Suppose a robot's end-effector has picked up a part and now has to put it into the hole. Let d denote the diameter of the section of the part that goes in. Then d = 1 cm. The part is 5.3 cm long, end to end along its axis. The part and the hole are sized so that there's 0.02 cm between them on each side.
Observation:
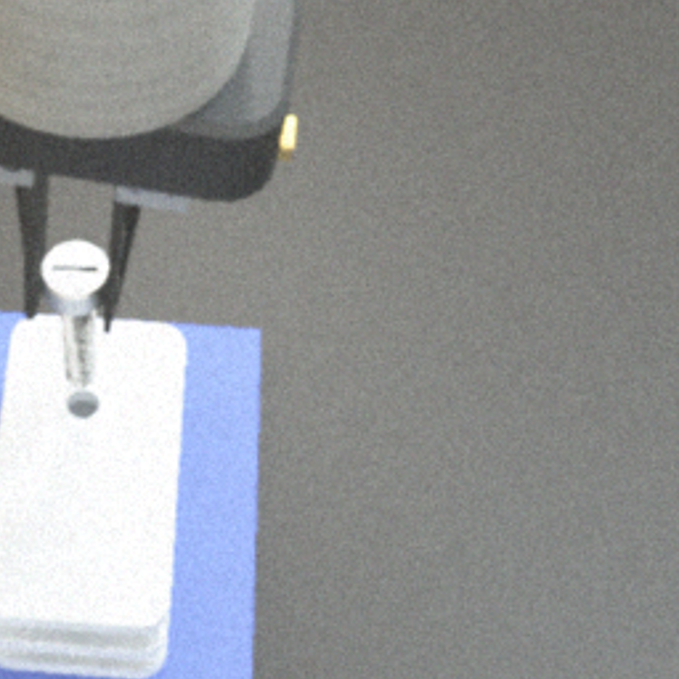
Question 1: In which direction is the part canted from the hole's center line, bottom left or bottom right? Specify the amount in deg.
1° right
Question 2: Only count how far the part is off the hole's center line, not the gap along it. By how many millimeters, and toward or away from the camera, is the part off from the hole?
3.3 mm away from the camera.
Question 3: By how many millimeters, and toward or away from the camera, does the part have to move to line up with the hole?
3.3 mm toward the camera.
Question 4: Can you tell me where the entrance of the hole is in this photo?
(83, 403)
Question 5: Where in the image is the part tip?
(81, 375)
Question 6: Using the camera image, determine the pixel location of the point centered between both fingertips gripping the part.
(72, 310)
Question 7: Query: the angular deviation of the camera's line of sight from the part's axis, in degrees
32
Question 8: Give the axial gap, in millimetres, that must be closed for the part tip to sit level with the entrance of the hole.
10.8 mm
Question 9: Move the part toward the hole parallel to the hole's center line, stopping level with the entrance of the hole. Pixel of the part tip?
(81, 394)
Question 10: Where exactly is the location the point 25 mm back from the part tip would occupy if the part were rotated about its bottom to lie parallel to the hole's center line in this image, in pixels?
(79, 328)
